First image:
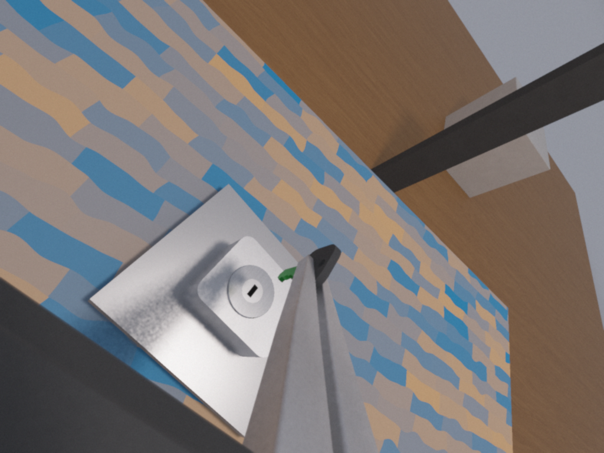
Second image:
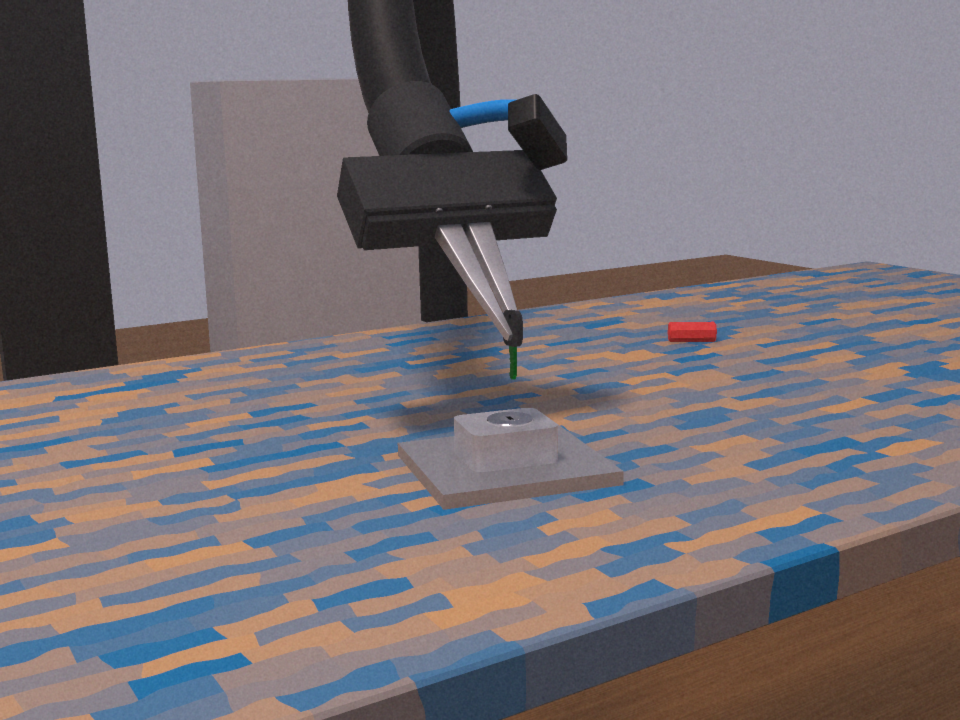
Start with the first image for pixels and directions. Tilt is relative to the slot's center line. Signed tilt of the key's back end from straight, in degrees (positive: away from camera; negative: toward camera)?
-6.6°
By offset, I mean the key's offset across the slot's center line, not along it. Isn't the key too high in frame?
Yes
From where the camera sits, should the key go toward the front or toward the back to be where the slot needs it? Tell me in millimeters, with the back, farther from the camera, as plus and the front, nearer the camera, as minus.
-2 mm
